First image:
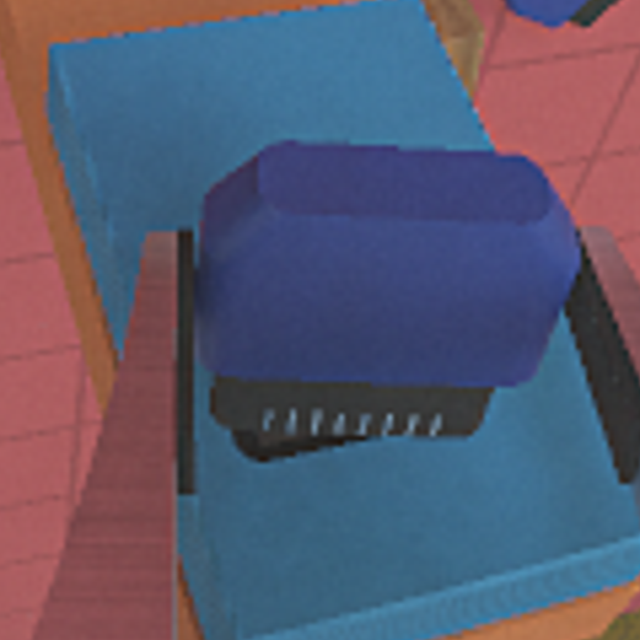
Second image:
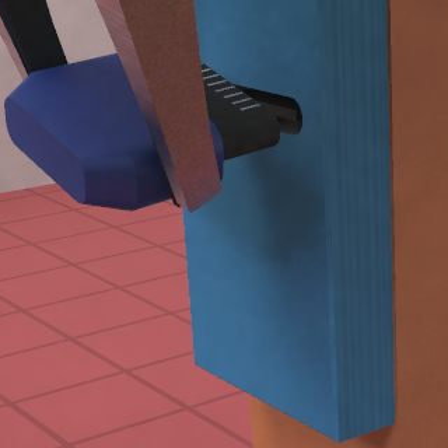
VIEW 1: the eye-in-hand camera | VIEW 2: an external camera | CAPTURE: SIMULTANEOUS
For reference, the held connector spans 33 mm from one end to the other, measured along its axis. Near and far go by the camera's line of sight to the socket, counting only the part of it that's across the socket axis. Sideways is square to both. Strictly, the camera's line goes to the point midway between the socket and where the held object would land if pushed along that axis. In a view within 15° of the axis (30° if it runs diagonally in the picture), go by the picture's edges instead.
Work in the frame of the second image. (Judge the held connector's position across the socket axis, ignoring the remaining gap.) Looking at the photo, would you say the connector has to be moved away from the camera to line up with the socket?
Yes
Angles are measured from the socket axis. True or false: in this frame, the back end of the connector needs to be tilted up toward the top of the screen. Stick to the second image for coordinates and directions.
True
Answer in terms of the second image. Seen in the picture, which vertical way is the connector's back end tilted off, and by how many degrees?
Down, 5°
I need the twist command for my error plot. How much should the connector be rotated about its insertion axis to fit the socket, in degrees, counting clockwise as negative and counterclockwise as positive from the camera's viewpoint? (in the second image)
17°
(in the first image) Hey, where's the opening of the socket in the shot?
[360, 413]
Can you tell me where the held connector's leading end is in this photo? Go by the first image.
[346, 411]
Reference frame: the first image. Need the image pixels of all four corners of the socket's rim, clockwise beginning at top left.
[226, 414], [468, 362], [489, 411], [243, 467]
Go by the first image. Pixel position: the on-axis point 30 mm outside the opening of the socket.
[425, 247]
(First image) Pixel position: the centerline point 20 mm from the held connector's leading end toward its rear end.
[380, 283]
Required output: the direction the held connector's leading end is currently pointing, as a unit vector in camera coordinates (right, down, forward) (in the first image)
[-0.07, 0.68, 0.73]
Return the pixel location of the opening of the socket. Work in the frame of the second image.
[255, 107]
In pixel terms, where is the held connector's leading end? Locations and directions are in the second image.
[232, 99]
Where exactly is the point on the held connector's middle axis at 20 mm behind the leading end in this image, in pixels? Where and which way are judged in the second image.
[123, 128]
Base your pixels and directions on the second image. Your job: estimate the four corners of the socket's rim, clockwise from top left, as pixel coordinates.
[211, 78], [301, 99], [302, 137], [214, 113]
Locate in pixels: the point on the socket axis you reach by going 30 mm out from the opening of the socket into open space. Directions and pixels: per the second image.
[91, 132]
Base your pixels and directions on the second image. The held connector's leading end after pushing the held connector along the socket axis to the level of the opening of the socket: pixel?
[267, 94]
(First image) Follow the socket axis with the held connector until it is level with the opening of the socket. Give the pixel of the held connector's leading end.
[334, 443]
